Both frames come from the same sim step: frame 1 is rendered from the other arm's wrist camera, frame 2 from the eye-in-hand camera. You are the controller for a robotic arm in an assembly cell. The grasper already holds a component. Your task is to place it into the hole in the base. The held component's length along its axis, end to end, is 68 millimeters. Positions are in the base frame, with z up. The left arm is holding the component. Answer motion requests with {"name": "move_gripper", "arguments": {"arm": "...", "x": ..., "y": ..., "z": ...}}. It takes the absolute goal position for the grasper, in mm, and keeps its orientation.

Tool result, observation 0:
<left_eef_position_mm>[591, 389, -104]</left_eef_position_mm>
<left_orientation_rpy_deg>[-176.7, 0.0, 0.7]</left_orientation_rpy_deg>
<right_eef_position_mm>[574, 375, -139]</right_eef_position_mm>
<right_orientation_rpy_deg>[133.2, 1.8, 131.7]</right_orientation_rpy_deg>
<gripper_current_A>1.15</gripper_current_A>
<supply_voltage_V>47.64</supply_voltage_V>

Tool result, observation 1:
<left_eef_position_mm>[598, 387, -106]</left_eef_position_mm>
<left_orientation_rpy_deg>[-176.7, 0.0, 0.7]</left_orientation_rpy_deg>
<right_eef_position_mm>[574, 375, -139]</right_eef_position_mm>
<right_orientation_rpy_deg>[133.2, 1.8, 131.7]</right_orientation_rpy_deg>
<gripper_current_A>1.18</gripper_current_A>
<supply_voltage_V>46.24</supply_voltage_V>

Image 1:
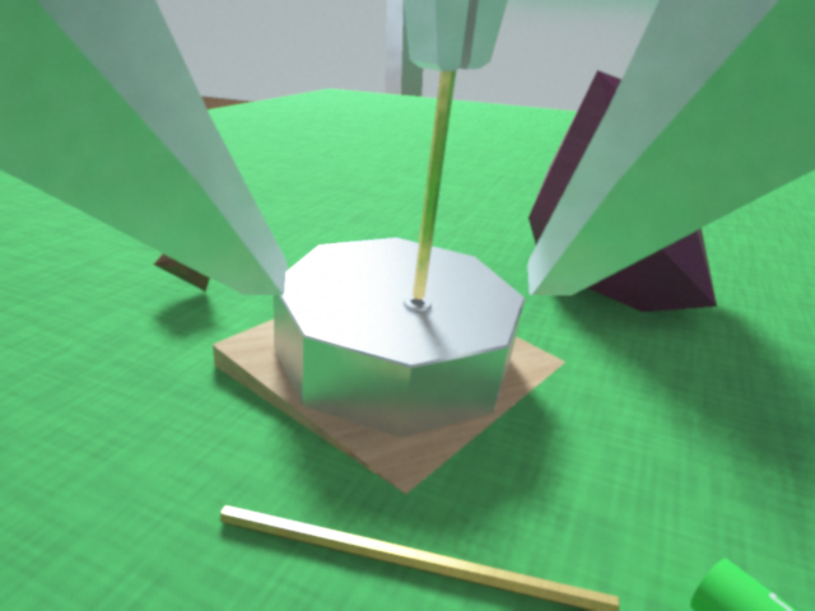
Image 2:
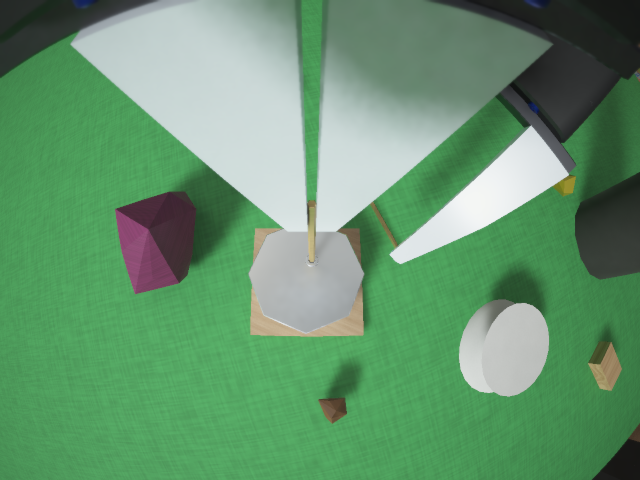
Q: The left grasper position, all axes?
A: [598, 387, -106]
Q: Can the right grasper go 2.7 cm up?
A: {"name": "move_gripper", "arguments": {"arm": "right", "x": 574, "y": 375, "z": -112}}
